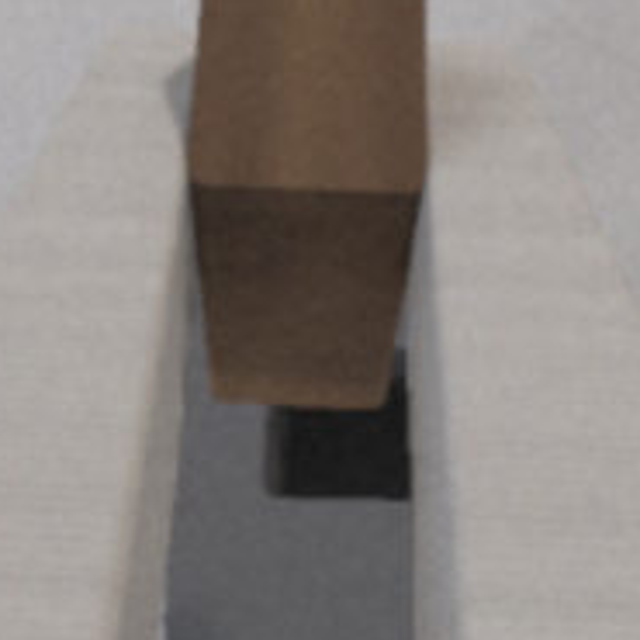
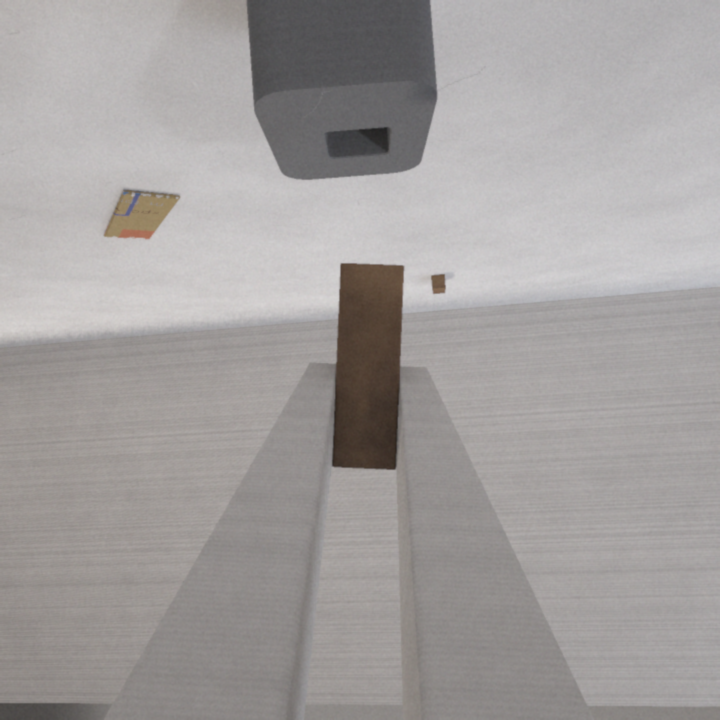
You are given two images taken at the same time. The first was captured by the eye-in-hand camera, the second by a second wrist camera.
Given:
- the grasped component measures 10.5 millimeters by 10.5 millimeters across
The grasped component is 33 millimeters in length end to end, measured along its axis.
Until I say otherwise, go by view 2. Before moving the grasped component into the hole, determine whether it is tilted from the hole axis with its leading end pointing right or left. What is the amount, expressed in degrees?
6.5 degrees right
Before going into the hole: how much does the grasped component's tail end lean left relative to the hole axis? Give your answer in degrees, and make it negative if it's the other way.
6.5
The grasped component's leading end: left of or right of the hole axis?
Right
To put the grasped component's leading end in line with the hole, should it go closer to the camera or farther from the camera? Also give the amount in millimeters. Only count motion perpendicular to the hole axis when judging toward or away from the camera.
0 mm
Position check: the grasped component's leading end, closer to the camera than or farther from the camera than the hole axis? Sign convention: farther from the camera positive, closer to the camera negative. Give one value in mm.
0
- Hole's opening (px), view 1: [342, 422]
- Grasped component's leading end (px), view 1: [300, 320]
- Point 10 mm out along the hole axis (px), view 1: [330, 382]
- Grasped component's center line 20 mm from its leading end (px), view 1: [305, 193]
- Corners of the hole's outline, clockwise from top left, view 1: [269, 347], [419, 348], [418, 500], [262, 497]
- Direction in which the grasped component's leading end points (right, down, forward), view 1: [-0.01, 0.47, 0.88]
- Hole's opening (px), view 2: [358, 143]
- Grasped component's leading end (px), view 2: [372, 269]
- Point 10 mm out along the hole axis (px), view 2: [362, 201]
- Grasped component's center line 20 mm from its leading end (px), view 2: [367, 386]
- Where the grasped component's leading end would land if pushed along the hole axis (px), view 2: [363, 144]
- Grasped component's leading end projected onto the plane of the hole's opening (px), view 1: [331, 415]
